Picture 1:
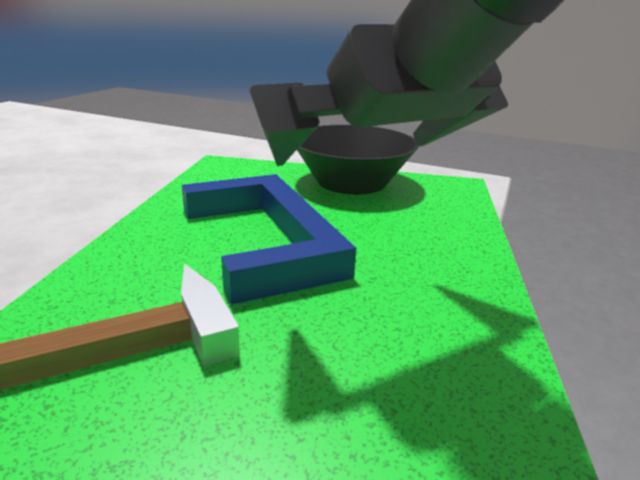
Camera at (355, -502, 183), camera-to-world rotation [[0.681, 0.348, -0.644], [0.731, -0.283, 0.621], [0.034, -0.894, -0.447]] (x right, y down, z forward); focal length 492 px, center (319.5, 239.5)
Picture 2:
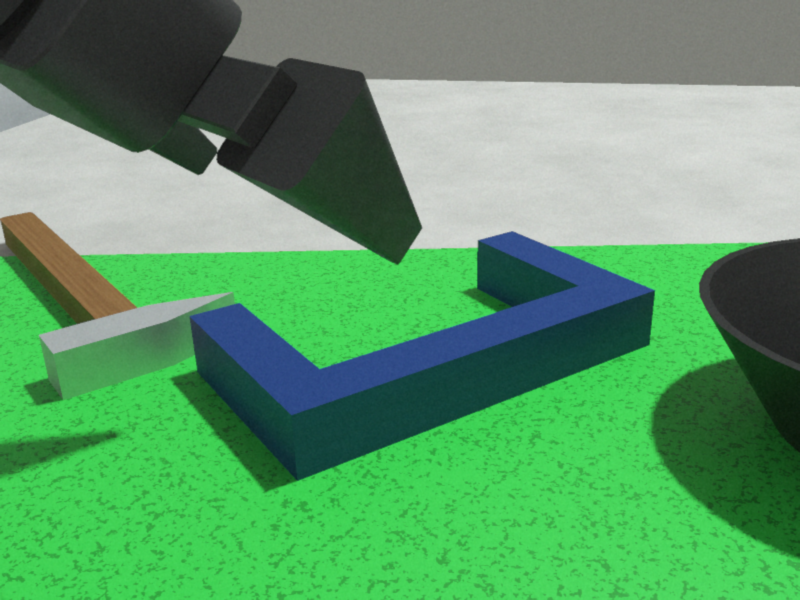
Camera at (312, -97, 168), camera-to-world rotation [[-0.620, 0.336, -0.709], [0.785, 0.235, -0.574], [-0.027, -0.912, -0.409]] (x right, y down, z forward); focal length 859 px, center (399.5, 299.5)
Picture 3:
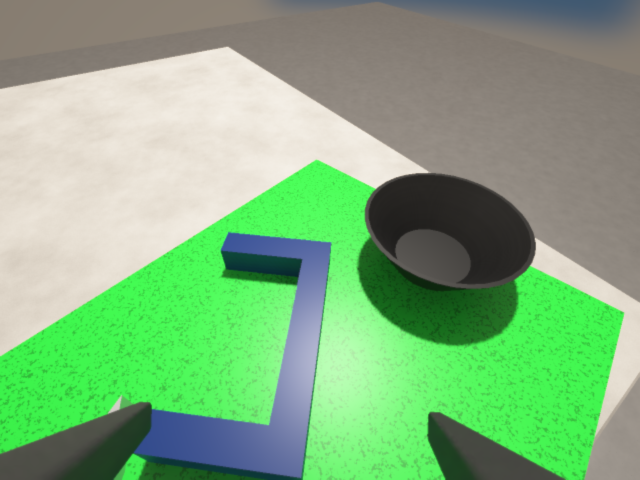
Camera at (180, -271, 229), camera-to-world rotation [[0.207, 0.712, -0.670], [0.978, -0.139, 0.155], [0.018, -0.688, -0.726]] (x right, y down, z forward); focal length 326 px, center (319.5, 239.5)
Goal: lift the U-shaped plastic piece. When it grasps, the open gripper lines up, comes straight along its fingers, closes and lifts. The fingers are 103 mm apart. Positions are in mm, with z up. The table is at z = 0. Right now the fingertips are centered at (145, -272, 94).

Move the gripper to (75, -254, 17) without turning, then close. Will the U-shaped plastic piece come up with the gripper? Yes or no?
Yes
